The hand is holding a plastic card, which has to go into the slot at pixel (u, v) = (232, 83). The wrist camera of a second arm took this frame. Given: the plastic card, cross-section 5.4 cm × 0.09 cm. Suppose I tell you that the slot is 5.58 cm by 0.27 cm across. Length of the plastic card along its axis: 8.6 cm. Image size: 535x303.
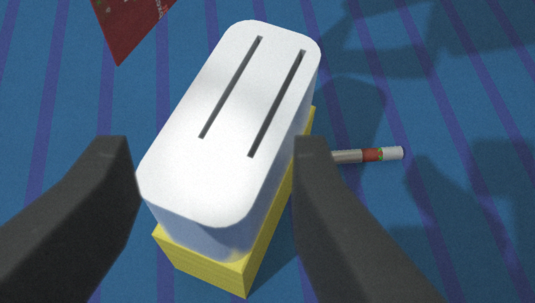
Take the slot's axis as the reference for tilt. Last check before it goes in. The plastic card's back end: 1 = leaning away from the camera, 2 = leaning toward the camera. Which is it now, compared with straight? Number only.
1
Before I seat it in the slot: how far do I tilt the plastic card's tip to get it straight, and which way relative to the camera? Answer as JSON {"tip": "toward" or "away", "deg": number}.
{"tip": "away", "deg": 4.8}
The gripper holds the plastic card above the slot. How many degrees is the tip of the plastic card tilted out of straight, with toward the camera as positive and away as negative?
+4.8°
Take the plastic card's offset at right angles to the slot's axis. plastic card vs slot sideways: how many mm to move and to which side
26.1 mm, right
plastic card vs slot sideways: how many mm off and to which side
26.1 mm, left
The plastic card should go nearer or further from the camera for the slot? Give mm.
Nearer, 34.4 mm.
